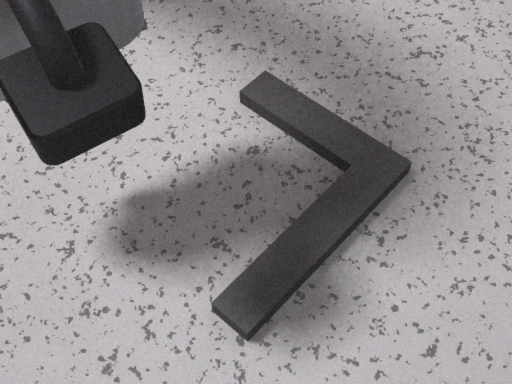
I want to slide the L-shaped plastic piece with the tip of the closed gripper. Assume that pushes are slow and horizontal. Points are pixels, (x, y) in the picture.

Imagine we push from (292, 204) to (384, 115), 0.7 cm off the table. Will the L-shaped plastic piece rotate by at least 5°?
No
